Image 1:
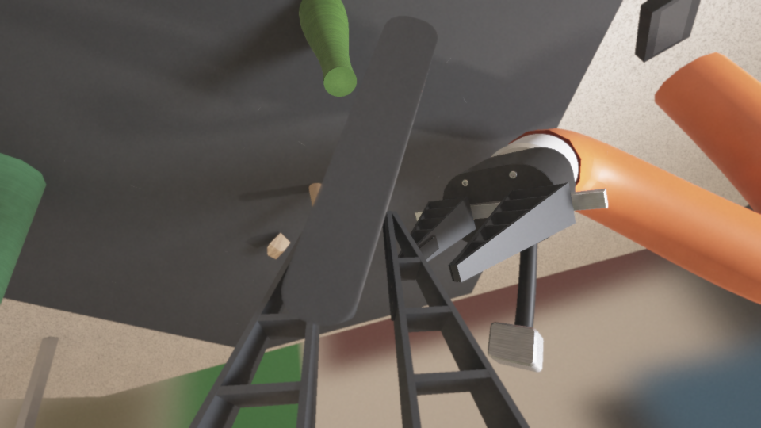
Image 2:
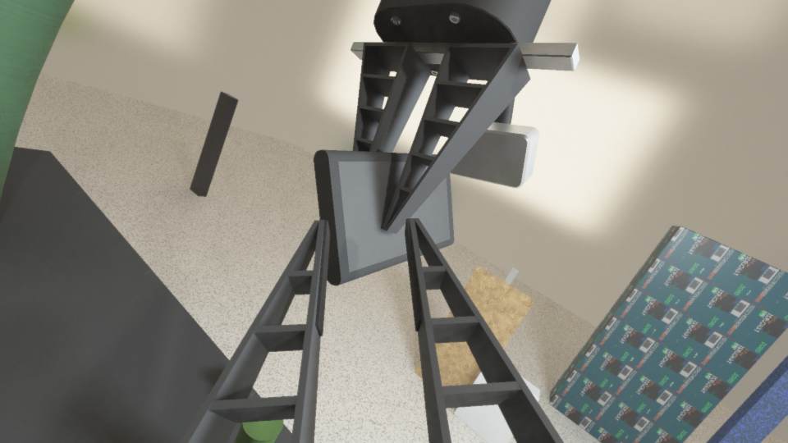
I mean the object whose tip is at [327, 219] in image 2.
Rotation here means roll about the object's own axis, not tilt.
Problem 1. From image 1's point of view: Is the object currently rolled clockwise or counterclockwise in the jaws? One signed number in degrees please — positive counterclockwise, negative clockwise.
-19.1

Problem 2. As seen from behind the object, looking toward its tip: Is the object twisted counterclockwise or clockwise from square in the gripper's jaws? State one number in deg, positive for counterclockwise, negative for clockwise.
-19.1

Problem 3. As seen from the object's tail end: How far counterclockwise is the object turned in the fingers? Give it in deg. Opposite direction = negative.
-19.1

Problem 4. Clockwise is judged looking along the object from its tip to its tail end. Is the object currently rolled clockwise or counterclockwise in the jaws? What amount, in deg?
Counterclockwise, 19.1°
